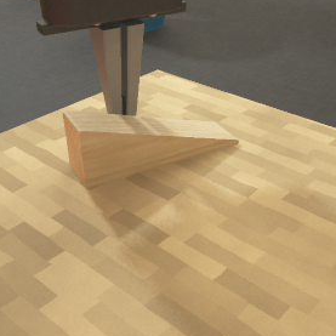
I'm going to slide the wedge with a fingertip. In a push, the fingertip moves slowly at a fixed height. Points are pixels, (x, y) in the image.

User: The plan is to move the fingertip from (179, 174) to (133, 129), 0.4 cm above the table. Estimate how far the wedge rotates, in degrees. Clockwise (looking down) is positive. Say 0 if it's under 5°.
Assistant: -54
